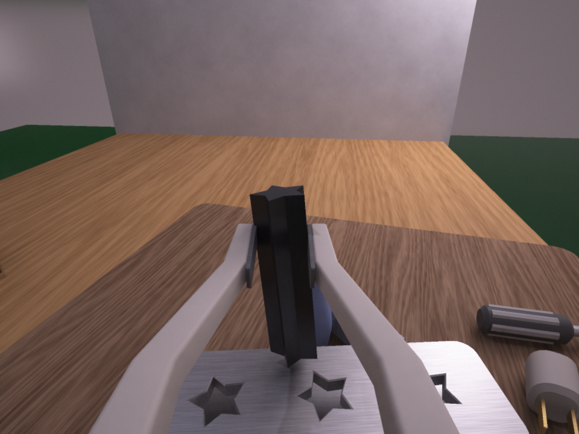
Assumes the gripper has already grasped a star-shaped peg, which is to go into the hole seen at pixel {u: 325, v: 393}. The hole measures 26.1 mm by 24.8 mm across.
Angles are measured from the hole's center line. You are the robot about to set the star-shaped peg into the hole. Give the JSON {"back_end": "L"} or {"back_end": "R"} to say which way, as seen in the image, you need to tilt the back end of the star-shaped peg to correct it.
{"back_end": "R"}
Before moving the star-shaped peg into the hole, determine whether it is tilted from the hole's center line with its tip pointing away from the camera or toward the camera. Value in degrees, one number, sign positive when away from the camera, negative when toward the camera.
-6
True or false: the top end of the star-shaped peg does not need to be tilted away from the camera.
True
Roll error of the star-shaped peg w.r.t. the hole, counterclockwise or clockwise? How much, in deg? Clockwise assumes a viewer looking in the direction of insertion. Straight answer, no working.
3° clockwise
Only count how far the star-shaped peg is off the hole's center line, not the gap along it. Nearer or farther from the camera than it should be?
farther
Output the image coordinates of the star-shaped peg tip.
(295, 349)
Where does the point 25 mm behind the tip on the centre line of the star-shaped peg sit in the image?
(291, 309)
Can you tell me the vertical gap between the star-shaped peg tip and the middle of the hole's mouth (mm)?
8.2
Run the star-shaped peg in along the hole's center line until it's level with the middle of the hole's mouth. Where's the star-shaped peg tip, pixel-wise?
(295, 360)
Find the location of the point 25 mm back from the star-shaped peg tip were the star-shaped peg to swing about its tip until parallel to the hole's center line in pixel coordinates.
(296, 312)
